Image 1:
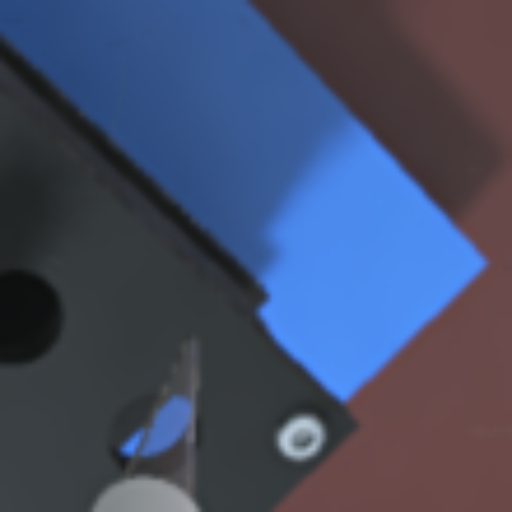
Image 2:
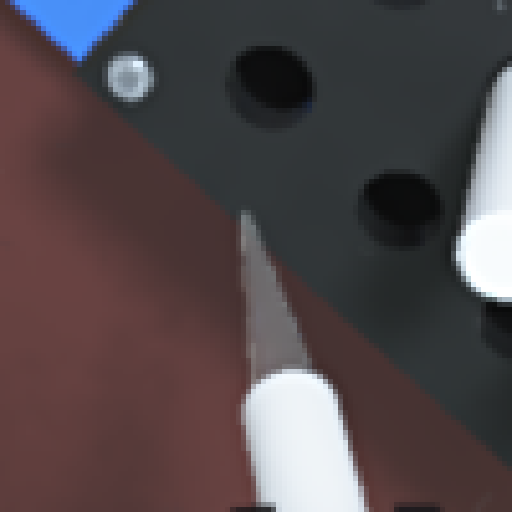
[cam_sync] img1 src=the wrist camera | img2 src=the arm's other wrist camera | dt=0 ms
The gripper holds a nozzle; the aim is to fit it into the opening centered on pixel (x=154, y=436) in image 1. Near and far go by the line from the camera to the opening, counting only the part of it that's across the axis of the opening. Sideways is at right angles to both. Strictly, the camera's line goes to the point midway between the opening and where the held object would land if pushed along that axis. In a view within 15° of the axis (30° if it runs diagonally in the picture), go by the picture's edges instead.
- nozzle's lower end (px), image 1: (191, 343)
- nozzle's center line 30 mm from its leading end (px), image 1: (162, 464)
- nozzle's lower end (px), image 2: (245, 216)
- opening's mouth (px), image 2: (270, 88)
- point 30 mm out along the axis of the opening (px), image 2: (219, 201)
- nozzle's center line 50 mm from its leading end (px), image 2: (298, 449)
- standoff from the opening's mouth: 6.7 mm
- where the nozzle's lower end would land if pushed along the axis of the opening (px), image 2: (255, 192)
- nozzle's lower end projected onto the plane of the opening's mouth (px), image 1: (179, 319)
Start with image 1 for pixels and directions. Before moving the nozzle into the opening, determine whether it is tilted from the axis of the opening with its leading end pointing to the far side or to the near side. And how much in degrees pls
far side, 9 degrees
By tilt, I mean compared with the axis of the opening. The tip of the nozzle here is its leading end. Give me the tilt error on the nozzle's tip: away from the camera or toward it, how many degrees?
Away from the camera, 9°
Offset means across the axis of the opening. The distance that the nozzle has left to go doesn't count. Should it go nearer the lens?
No
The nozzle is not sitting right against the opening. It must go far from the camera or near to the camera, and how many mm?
Far from the camera, by 12.1 mm.
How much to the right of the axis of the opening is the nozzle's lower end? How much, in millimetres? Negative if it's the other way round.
+8.5
